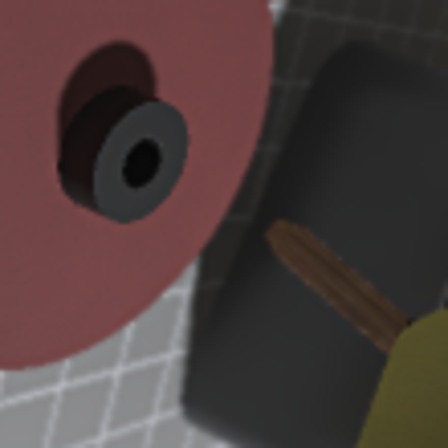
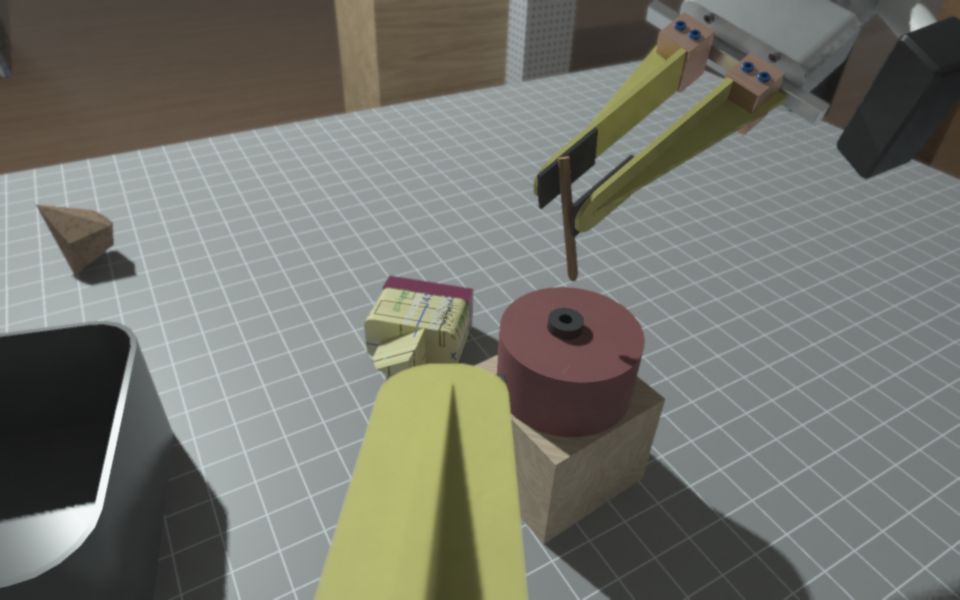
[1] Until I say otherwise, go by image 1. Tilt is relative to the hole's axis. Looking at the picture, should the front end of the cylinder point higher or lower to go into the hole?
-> lower

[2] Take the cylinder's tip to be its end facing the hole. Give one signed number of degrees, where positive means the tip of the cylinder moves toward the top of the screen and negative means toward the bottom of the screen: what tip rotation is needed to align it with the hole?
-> -16

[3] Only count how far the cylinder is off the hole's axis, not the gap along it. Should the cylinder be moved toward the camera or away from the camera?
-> away from the camera

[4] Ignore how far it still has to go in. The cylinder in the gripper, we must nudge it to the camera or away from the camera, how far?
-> Away from the camera, 1 mm.

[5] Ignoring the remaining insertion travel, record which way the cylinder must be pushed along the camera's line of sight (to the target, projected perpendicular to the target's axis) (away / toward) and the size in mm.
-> Away, 1 mm

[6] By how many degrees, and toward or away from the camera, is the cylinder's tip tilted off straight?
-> 6 degrees, toward the camera.

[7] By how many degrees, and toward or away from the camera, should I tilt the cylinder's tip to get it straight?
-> 6 degrees, away from the camera.
